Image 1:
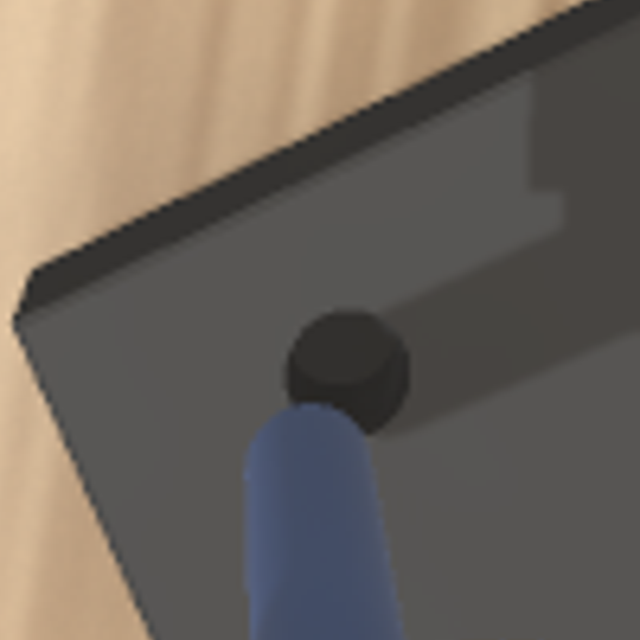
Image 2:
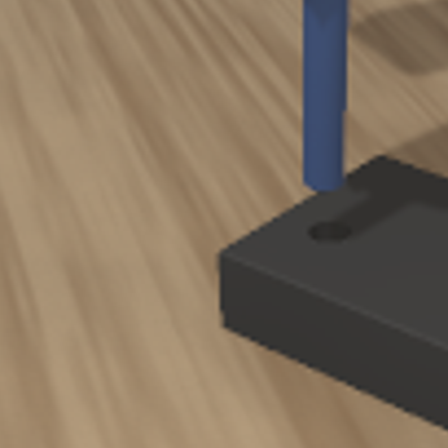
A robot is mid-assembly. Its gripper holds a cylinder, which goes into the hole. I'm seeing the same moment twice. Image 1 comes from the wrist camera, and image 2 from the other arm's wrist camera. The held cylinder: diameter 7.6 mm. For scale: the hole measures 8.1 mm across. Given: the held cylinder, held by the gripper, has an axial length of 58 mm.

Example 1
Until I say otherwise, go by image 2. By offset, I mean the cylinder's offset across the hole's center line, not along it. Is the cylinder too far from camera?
No

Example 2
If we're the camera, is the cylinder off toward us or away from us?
toward us
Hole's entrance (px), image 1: (348, 374)
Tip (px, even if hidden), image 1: (308, 467)
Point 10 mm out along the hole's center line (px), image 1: (353, 414)
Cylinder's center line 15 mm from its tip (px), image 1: (316, 545)
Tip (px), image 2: (323, 183)
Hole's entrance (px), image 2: (329, 231)
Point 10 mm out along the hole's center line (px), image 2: (330, 183)
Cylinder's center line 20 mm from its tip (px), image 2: (324, 77)
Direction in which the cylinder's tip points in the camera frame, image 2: [-0.02, 0.80, 0.60]
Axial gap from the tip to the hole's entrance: 11.9 mm
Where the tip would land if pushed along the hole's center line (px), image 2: (322, 241)
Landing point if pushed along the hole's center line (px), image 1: (304, 415)
